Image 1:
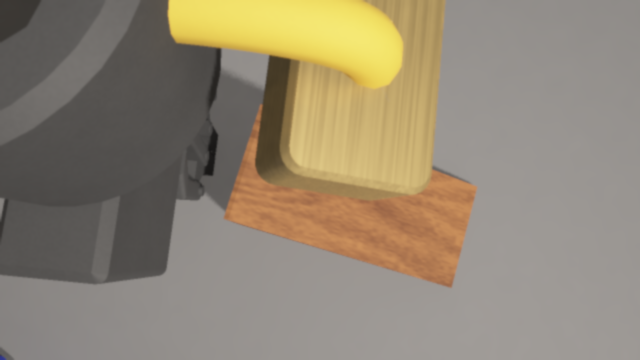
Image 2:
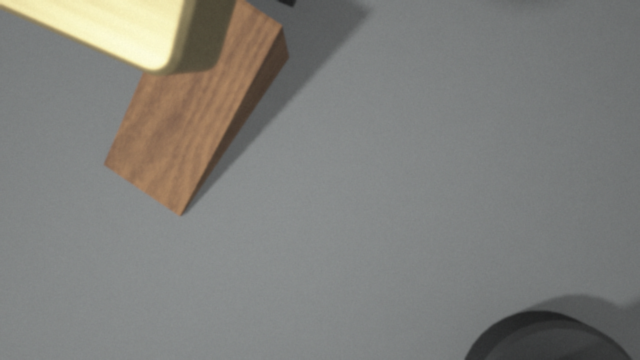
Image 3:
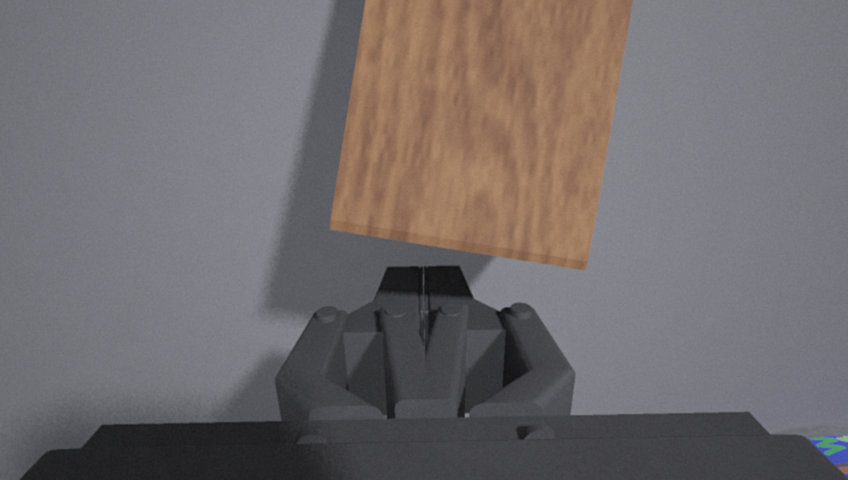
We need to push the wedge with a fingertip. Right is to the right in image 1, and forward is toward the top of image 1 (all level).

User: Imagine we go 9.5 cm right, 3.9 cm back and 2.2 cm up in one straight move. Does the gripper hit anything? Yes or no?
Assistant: Yes
